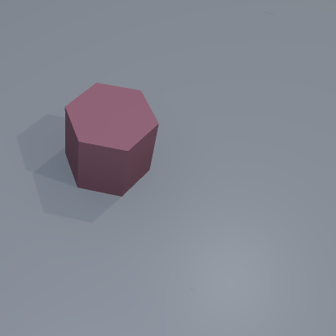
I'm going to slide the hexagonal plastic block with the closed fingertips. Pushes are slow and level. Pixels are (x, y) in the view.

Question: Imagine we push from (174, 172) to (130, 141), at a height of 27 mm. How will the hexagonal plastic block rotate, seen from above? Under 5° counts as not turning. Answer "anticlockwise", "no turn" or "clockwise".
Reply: no turn
